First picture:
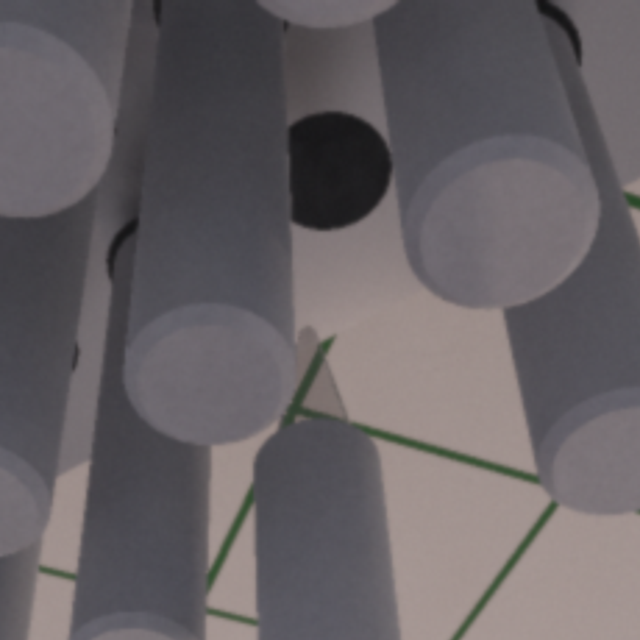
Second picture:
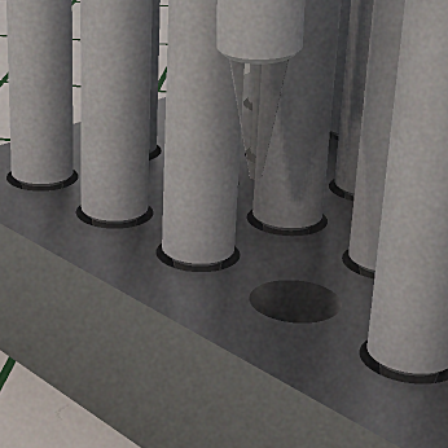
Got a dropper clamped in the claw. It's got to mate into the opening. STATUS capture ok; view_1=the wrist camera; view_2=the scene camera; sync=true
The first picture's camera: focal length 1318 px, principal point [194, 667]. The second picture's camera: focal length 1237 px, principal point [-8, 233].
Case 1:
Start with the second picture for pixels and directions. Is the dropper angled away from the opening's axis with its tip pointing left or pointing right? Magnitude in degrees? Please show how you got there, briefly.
Tip at [255, 177]
20 mm back along its center line: [259, 51]
If it were straight, that would be at [263, 50]
The difference has a component of 4.1 px left
At about 7.04 px/mm, that's 4.1 / 7.04 = 0.6 mm
Its rear end leans asin(0.6 / 20) = 2° that way, so its tip points right
Final answer: right, 2°
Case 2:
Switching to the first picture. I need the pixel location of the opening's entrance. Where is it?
[328, 173]
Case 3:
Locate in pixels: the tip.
[307, 333]
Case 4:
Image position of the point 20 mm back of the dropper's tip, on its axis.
[316, 462]
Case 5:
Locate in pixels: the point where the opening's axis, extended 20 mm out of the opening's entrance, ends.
[335, 274]
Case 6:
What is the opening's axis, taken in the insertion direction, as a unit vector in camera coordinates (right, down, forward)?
[0.03, -0.76, 0.65]
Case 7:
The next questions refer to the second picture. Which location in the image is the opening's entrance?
[295, 300]
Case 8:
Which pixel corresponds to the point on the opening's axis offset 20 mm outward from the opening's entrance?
[304, 184]
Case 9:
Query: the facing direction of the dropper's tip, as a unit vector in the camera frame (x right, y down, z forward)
[0.07, 0.89, 0.44]
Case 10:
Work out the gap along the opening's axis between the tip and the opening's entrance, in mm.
20.4 mm
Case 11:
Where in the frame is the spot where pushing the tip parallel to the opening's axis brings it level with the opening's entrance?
[248, 295]
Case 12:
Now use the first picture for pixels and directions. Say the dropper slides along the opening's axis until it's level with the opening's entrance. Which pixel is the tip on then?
[302, 228]
